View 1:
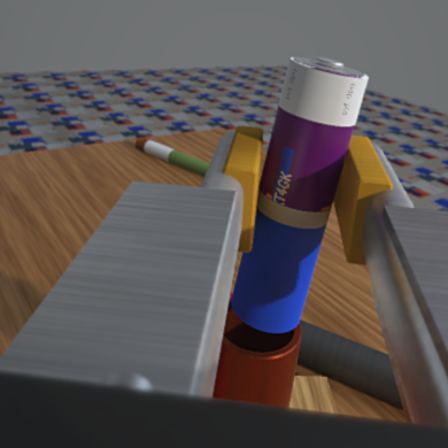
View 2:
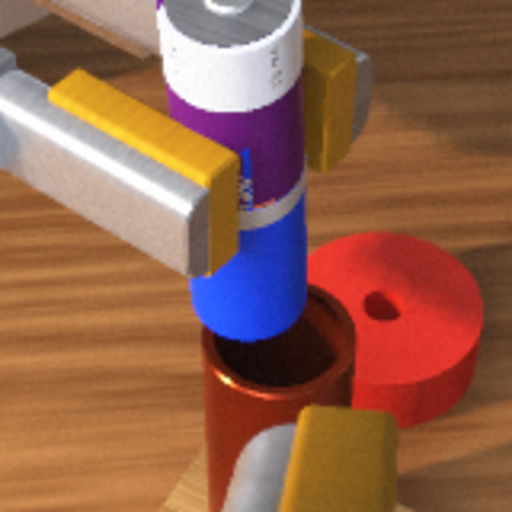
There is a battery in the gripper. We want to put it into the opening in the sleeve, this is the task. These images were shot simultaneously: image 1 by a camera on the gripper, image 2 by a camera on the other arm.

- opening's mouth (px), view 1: [256, 323]
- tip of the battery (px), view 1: [265, 308]
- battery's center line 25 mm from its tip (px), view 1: [287, 222]
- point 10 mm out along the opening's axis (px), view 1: [260, 291]
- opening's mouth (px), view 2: [279, 335]
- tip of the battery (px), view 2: [249, 293]
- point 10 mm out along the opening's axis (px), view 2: [279, 294]
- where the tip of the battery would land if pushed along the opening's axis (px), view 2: [249, 327]
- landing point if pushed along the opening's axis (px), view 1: [261, 336]
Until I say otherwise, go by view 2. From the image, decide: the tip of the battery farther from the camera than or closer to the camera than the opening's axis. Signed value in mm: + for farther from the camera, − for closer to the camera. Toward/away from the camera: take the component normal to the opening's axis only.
1.6
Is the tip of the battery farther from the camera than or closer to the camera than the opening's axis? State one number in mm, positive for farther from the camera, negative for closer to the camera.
1.6
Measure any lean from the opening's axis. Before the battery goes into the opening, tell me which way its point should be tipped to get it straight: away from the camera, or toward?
Toward
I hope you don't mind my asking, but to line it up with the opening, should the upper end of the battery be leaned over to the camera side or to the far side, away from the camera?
Far side
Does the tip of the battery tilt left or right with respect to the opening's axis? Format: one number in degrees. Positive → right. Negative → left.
2
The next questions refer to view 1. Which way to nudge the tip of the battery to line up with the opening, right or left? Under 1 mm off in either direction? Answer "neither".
left
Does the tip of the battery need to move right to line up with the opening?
no
